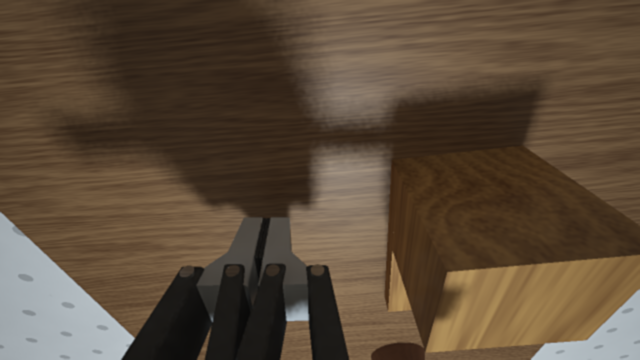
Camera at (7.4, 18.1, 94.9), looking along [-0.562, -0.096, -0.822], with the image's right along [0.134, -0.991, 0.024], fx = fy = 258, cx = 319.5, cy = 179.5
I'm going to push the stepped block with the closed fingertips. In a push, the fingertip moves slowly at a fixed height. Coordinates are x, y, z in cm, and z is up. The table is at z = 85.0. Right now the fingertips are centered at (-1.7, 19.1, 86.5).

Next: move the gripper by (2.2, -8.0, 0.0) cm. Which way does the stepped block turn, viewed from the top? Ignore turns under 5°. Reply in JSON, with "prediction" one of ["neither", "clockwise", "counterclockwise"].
{"prediction": "clockwise"}

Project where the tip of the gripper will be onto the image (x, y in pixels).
(453, 215)
